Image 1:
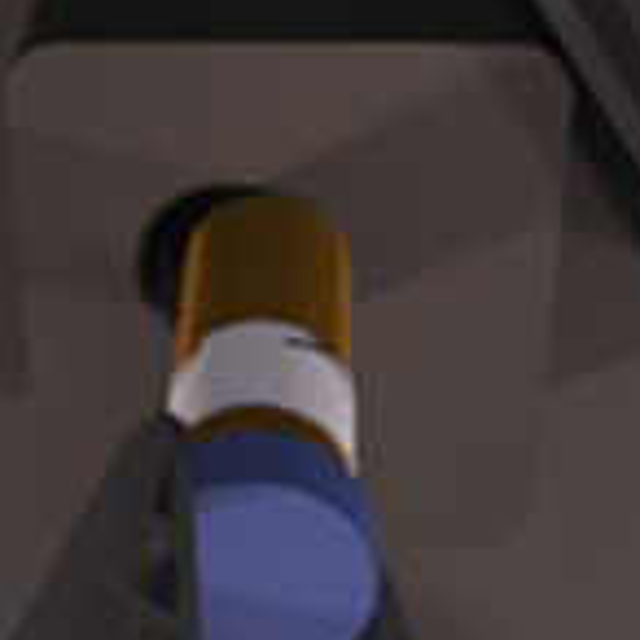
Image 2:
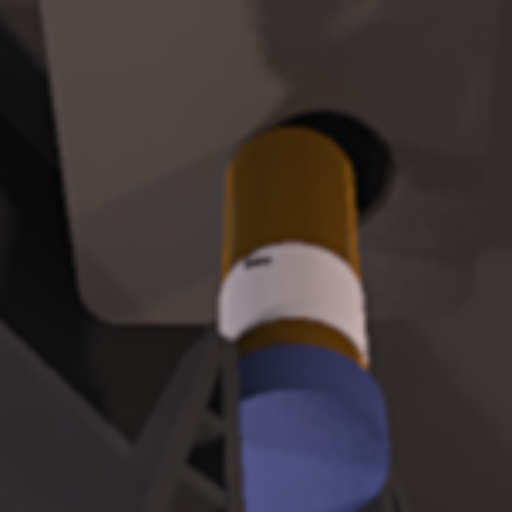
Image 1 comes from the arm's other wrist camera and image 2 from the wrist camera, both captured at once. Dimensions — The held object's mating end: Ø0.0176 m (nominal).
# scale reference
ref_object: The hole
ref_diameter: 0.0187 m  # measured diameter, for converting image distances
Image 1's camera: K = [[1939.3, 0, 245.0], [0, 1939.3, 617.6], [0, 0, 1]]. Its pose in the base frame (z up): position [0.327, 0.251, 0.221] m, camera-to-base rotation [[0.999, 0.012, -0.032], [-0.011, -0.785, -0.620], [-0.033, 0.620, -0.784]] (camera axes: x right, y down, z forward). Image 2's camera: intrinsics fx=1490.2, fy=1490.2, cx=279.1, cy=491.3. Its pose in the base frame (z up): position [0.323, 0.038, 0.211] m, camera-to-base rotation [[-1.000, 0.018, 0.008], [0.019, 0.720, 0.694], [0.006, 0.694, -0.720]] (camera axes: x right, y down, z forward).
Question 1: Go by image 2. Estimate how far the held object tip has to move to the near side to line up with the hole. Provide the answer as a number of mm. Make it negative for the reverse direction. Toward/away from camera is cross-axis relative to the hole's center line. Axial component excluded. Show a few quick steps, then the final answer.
Image 2: tip at (288, 180), hole at (321, 174)
Image 1: tip at (268, 263), hole at (227, 268)
Let g be the gap along the axis, d the offset away from image 2's camera, and s the offset to the right in image 2
s ≈ -4.5 mm
In image 2 it looks 0.5 mm out along the axis: 0.53 g + 0.85 d + 0.02 s = 0.5
In image 1 it looks -0.9 mm out along the axis: 0.47 g - 0.88 d + 0.1 s = -0.9
Solving: g = 0.2 mm, d = 0.6 mm
Answer: 0.6

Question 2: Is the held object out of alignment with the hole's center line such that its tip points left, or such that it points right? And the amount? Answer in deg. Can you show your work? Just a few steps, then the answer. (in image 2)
Tip at (288, 180)
50 mm back along its center line: (293, 415)
If it were straight, that would be at (293, 415)
The difference has a component of 0.0 px left
At about 8.67 px/mm, that's 0.0 / 8.67 = 0.0 mm
Its tail end leans asin(0.0 / 50) = 0° that way
Answer: 0°

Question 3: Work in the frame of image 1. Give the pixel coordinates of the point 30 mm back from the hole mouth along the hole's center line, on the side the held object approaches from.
(215, 415)

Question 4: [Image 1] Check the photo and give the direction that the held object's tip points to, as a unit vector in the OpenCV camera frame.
[0.03, -0.62, 0.78]

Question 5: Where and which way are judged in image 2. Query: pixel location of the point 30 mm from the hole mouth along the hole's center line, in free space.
(327, 304)

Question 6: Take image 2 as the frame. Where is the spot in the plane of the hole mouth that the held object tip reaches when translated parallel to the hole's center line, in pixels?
(288, 179)

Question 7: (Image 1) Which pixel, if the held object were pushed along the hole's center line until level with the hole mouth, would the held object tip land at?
(268, 262)
